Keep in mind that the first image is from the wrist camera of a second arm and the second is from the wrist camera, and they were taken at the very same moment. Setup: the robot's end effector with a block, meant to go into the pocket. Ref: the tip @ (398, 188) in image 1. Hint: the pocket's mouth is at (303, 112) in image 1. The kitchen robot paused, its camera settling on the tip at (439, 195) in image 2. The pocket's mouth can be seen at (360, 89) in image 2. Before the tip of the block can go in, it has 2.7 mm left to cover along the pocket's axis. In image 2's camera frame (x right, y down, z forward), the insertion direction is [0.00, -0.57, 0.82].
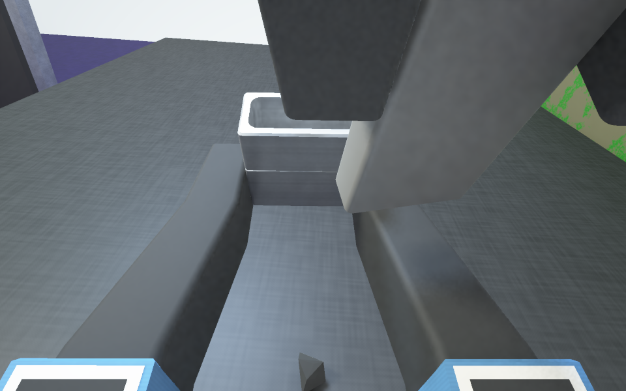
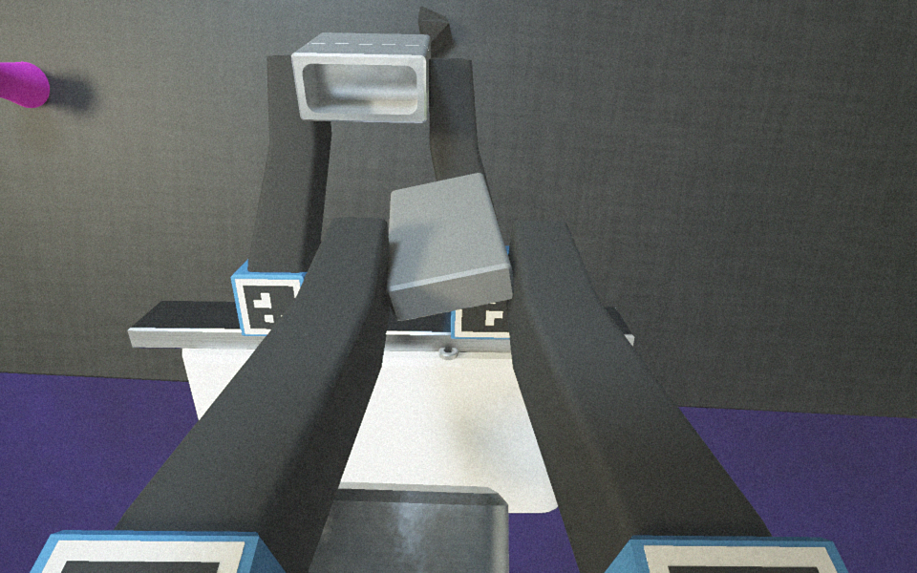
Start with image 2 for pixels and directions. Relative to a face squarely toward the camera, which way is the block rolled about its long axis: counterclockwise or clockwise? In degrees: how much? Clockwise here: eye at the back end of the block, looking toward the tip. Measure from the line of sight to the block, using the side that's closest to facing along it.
5° counterclockwise
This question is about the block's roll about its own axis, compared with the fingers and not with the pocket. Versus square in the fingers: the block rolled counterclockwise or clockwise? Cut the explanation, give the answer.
counterclockwise
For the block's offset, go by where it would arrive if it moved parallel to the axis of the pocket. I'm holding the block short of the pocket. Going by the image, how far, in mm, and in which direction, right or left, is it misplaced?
19.5 mm, right
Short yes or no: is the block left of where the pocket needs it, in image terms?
No
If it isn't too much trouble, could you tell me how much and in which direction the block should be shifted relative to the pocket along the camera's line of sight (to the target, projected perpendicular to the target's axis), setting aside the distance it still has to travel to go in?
15.0 mm toward the camera
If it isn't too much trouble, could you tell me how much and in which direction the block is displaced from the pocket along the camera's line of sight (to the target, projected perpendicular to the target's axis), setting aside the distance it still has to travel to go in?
15.0 mm away from the camera
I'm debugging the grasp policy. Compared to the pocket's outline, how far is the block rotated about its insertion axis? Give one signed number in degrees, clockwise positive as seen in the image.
-12°
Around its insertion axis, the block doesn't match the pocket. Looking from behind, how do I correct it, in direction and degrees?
Clockwise by 12°
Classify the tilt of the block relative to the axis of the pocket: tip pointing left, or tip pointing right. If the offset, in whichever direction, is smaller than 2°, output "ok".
left
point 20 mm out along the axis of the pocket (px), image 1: (305, 5)
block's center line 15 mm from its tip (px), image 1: (439, 116)
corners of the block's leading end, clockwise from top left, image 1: (337, 180), (442, 168), (458, 197), (347, 212)
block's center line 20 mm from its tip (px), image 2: (445, 247)
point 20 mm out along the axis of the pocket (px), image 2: (340, 122)
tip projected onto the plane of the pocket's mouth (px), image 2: (439, 190)
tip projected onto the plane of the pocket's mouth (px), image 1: (394, 198)
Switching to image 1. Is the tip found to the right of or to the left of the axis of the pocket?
right
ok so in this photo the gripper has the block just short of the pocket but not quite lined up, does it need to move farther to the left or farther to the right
farther to the left
